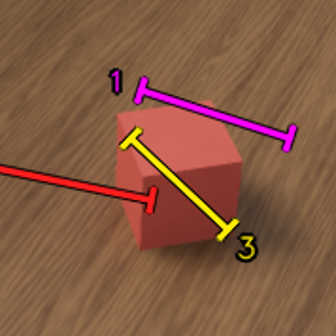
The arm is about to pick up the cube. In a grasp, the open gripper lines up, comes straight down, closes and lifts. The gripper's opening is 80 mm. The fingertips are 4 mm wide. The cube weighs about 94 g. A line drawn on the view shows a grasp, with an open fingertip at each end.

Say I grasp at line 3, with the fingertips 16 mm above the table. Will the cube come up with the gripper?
Yes
